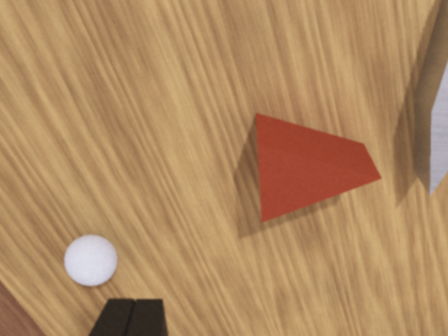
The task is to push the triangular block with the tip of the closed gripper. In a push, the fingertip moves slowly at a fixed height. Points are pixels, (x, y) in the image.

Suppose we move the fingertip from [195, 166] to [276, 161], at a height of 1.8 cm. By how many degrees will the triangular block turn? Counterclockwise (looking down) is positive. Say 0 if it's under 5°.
0
